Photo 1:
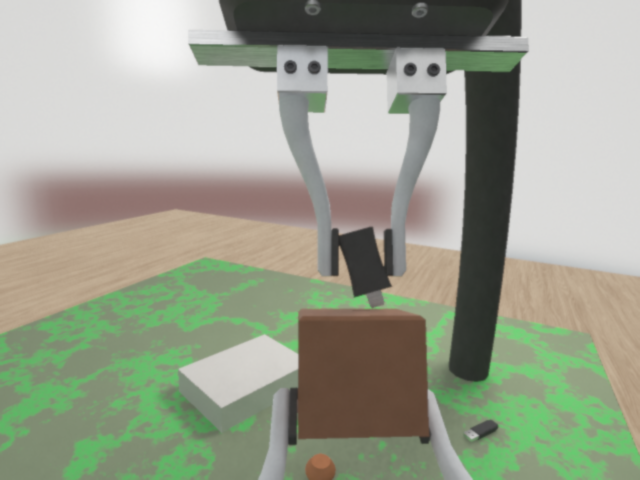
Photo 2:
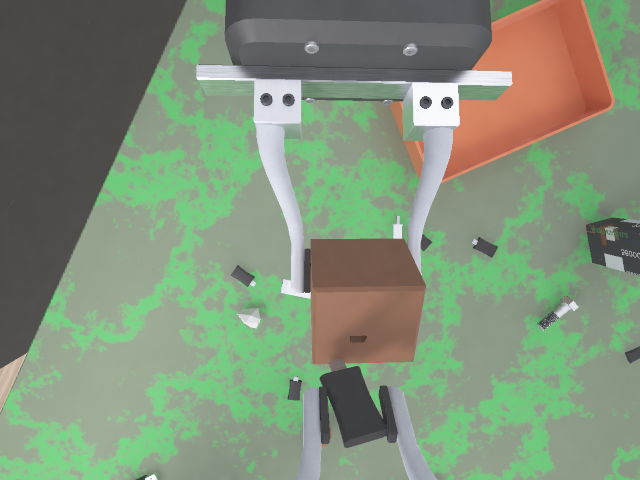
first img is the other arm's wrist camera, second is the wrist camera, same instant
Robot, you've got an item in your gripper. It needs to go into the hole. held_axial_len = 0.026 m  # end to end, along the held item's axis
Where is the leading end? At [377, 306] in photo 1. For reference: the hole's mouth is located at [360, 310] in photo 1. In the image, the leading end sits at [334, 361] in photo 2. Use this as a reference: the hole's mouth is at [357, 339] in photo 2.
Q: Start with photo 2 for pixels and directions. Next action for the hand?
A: Swing the item's tail end 14.4° to the left and 8.7° nearer to the camera, pivoting on its leading end. Move the item 0.81 cm to the right and 0.75 cm nearer to the camera. Then slide it straight in.
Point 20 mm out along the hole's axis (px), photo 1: [360, 246]
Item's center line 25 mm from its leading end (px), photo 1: [355, 235]
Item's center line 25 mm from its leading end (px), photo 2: [365, 433]
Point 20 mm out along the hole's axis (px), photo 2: [366, 391]
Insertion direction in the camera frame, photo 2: [-0.04, -0.48, 0.88]
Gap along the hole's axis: 0.06 cm
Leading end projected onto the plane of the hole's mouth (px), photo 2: [334, 359]
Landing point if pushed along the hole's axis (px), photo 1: [377, 308]
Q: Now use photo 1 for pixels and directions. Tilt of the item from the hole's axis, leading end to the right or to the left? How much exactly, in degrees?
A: Right, 16.4°
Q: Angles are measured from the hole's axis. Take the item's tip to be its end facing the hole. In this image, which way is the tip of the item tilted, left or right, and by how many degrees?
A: Right, 16.4 degrees
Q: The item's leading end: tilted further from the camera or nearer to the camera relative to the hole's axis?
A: Nearer
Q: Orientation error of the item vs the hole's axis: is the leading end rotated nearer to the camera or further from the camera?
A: Nearer
